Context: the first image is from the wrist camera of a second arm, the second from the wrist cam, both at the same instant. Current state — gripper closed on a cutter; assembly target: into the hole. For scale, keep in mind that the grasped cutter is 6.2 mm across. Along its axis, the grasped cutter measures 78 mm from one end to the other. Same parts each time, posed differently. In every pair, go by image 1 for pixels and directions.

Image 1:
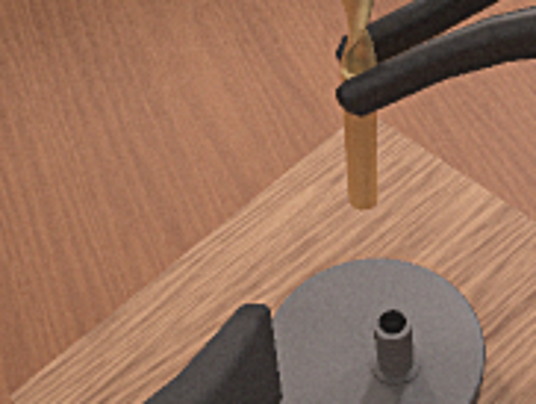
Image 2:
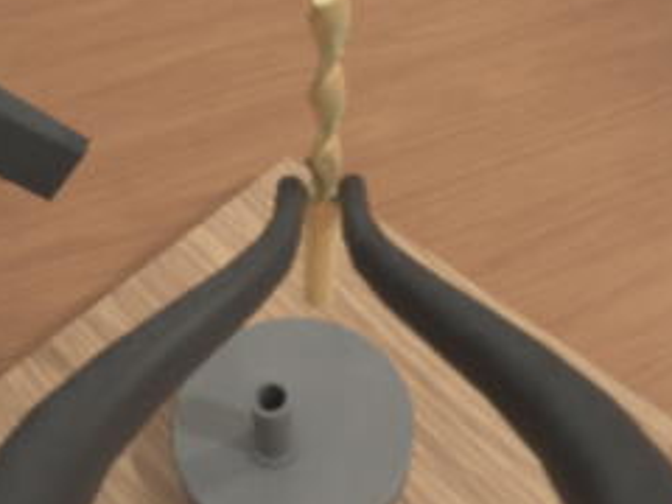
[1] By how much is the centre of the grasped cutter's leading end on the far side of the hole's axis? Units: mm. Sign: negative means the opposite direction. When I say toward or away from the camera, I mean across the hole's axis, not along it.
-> 10.9
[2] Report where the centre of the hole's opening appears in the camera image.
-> (392, 322)
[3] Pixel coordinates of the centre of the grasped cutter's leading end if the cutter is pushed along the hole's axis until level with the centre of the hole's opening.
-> (373, 285)

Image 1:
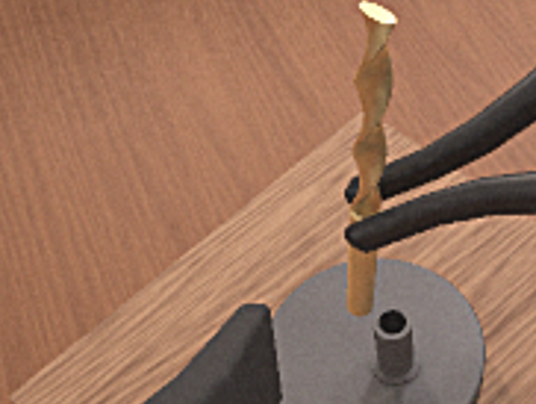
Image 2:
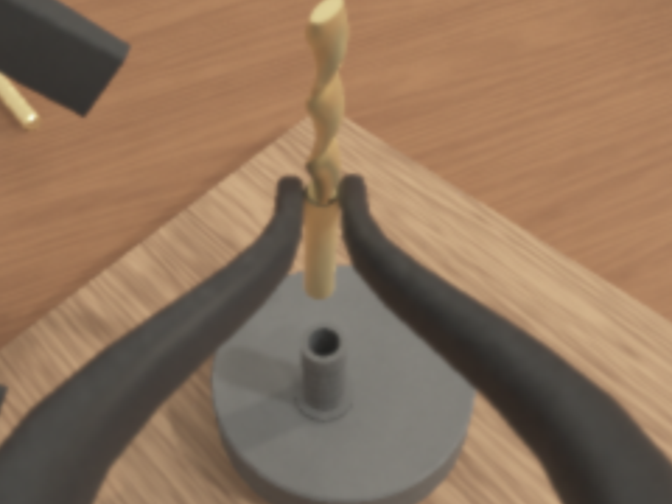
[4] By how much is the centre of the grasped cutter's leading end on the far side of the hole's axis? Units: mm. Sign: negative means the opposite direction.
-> -0.1
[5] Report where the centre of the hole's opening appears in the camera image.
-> (392, 322)
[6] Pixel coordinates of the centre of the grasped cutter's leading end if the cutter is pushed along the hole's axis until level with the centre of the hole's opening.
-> (362, 326)

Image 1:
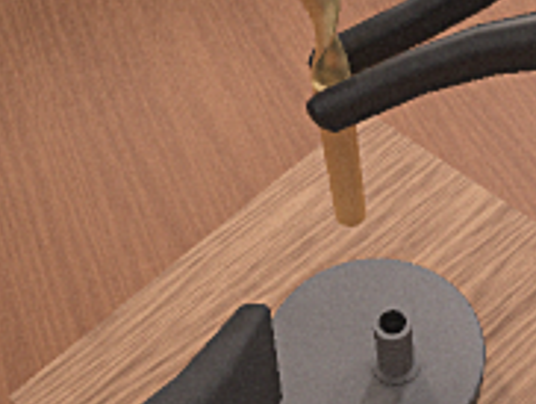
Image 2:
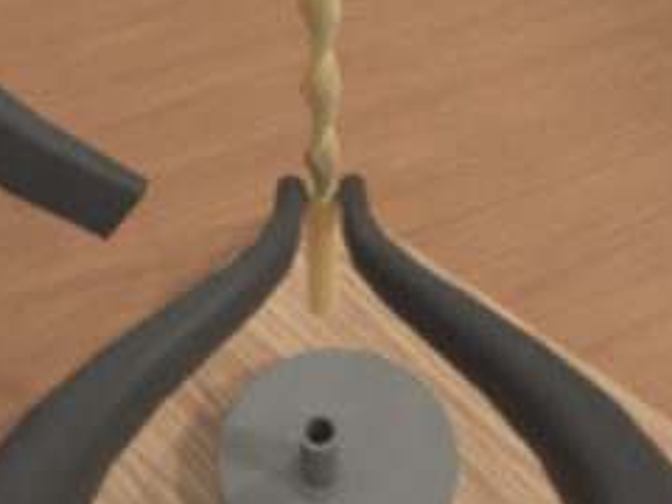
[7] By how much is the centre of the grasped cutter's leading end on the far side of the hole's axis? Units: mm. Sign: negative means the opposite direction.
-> 1.7
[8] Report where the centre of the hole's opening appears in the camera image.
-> (392, 322)
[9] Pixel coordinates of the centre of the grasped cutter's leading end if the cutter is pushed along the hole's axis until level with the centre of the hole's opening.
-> (366, 319)

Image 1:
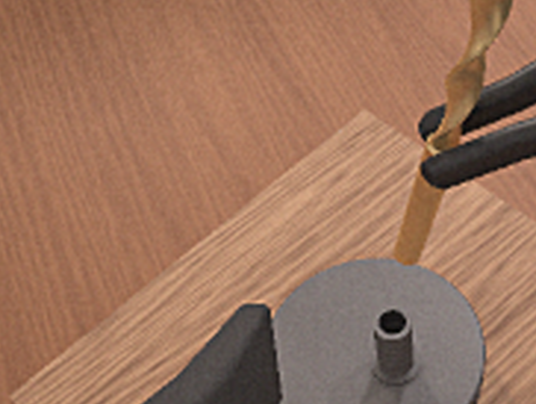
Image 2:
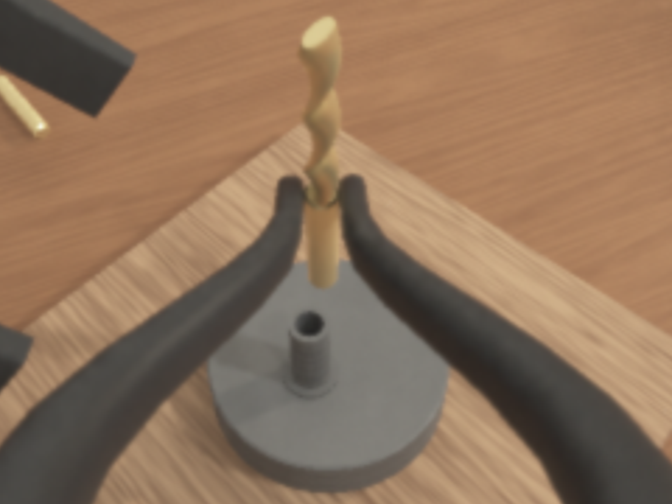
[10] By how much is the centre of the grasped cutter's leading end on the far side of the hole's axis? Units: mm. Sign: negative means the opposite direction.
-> 3.0
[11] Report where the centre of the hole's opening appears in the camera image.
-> (392, 322)
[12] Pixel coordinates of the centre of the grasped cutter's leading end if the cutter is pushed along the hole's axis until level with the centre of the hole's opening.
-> (409, 310)
